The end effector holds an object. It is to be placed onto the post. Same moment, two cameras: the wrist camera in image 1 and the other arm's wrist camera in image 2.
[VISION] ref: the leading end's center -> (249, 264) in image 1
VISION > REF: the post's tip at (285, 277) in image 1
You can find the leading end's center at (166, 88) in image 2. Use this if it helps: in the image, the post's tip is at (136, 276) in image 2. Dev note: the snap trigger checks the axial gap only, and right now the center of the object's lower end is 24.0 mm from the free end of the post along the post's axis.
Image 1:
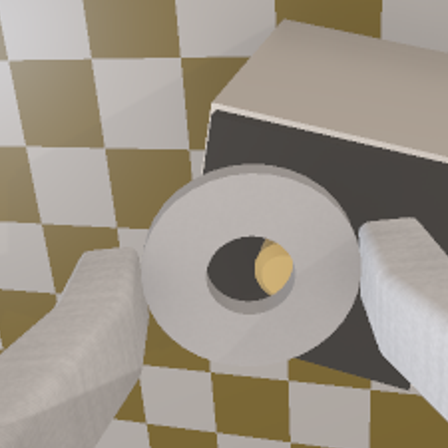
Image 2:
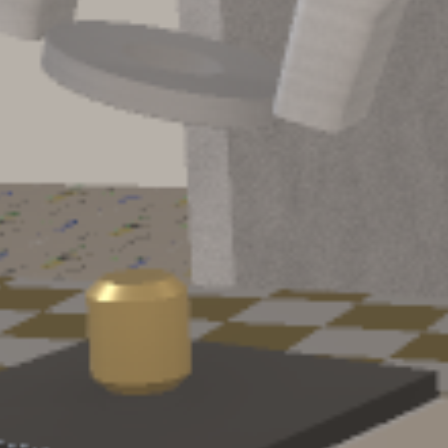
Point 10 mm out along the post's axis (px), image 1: (276, 302)
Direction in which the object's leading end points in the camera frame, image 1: [0.02, -0.48, 0.88]
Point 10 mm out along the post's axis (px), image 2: (131, 205)
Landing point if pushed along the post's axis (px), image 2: (175, 251)
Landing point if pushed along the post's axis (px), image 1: (276, 205)
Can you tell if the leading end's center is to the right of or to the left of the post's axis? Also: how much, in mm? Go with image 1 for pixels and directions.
Left, 7.2 mm
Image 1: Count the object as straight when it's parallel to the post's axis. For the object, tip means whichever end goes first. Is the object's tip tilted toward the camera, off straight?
No.
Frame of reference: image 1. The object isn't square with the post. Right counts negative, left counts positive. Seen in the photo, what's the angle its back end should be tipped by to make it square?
14°
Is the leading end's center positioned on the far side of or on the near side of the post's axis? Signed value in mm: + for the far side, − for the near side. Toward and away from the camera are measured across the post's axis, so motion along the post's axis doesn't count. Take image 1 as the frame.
-14.5
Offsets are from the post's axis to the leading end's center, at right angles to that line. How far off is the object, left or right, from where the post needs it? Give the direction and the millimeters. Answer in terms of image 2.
5.8 mm right
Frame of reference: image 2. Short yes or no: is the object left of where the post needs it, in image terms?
No
